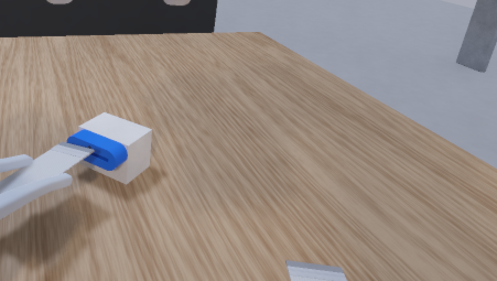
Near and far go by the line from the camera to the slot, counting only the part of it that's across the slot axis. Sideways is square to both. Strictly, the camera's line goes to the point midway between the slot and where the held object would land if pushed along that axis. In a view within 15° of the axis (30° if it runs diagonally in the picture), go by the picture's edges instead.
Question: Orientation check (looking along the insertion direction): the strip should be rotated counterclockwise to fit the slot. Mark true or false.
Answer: False
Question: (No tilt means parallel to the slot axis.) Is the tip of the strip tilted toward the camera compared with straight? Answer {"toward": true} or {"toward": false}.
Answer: {"toward": true}
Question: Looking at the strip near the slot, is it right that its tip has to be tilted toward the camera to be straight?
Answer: No
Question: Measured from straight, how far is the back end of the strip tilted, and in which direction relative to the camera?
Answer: 5.9°, away from the camera
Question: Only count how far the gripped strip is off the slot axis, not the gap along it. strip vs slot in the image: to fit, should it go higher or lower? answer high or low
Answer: low
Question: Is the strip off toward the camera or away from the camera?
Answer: toward the camera
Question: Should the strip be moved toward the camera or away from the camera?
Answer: away from the camera
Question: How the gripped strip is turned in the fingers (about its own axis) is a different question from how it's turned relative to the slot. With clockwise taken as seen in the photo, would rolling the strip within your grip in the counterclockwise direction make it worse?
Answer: Yes
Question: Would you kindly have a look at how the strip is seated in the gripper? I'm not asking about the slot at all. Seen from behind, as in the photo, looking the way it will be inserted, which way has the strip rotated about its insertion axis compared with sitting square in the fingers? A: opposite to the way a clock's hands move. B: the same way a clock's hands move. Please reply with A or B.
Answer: A
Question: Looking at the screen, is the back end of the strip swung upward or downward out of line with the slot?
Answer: downward
